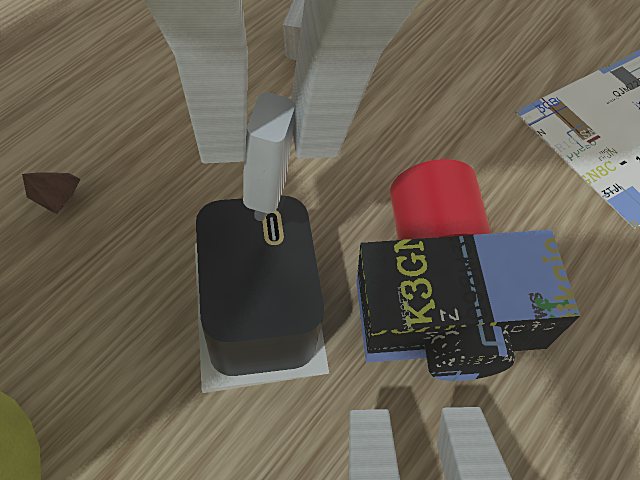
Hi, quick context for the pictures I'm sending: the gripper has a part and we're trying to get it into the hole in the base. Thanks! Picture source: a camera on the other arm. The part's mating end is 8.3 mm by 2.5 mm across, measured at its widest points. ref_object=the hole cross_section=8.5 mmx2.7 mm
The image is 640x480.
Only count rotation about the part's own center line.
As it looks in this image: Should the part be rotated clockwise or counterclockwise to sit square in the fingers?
Counterclockwise
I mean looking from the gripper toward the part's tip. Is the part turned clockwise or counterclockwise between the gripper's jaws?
Clockwise
